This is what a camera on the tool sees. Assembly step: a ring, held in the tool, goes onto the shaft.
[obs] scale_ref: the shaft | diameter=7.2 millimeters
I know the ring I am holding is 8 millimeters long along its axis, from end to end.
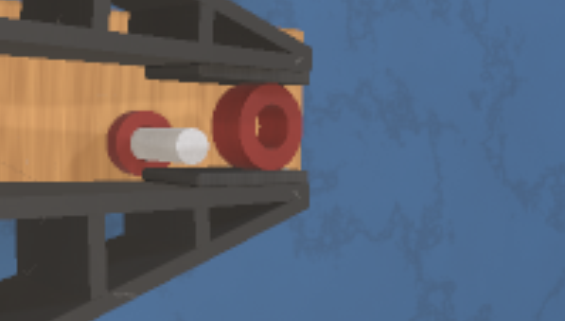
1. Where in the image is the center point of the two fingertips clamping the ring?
x=278, y=127
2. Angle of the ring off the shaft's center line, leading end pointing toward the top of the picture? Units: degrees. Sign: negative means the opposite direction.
0.4
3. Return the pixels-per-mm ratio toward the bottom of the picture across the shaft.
5.1
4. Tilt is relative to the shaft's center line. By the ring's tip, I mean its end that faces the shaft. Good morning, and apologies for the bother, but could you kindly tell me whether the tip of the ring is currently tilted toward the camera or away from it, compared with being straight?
Toward
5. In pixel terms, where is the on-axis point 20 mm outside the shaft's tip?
x=235, y=149
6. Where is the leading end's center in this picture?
x=242, y=126
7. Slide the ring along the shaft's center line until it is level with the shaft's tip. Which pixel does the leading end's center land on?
x=195, y=125
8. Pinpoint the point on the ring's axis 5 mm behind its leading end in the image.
x=260, y=126
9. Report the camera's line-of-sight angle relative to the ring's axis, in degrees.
40.0
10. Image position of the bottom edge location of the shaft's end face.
x=192, y=164
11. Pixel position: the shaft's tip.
x=192, y=146
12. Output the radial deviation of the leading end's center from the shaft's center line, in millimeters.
4.1
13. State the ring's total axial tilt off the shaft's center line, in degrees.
13.5
